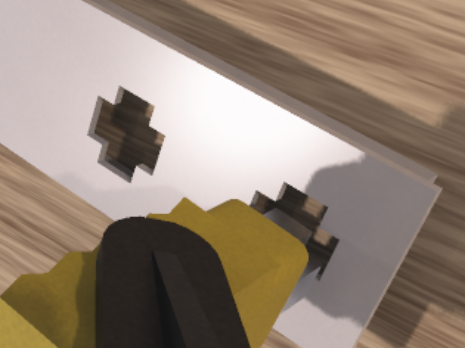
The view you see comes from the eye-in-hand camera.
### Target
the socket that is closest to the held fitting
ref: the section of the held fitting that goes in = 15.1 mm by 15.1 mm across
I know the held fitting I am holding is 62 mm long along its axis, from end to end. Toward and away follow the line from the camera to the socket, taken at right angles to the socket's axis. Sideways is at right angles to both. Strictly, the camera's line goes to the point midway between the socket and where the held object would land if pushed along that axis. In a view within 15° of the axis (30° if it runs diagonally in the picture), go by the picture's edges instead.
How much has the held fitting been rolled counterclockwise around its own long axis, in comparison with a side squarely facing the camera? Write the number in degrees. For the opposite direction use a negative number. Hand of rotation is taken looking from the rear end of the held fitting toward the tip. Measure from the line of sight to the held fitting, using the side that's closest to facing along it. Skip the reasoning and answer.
+26
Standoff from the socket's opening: 2.8 mm
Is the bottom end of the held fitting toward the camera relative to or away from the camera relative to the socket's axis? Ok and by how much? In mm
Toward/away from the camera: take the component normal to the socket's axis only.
Away, 1.6 mm
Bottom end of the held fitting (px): (277, 253)
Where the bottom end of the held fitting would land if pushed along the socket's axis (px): (286, 249)
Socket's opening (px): (287, 235)
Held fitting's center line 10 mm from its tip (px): (246, 273)
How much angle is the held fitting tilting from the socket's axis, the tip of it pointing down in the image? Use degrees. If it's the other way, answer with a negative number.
-1
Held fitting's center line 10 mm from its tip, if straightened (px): (246, 272)
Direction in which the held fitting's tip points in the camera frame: [0.68, -0.32, 0.66]
